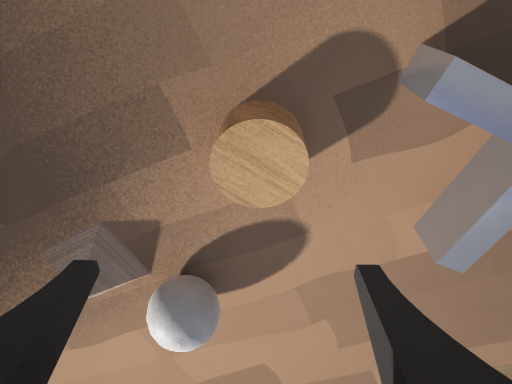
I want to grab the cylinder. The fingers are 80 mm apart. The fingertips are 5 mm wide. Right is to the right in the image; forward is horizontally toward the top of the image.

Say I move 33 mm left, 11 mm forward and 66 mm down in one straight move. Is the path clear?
Yes
